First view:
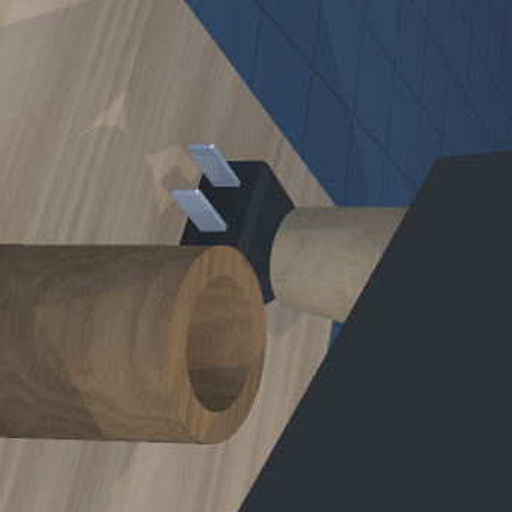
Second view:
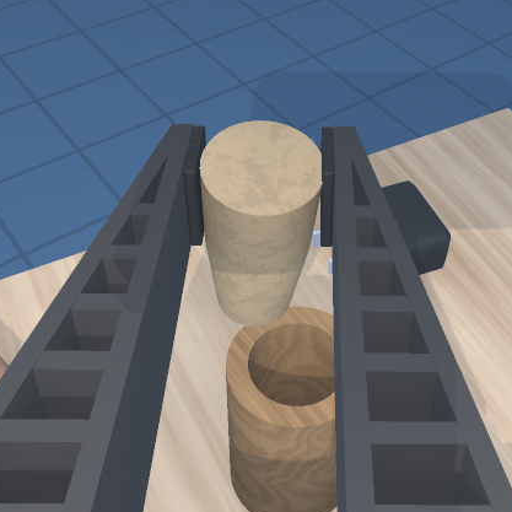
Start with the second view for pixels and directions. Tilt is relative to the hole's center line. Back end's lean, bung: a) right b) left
a

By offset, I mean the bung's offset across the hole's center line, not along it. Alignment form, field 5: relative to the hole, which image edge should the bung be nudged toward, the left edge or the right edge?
Right edge

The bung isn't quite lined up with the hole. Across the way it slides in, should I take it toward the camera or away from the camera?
toward

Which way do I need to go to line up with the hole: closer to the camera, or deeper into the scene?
Closer to the camera.

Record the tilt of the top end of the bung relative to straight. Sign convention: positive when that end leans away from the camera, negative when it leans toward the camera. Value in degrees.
-8°

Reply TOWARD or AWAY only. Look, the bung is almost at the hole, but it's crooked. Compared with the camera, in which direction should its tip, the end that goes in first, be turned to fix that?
TOWARD

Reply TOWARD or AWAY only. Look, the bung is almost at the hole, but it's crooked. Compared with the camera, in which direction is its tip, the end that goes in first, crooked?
AWAY
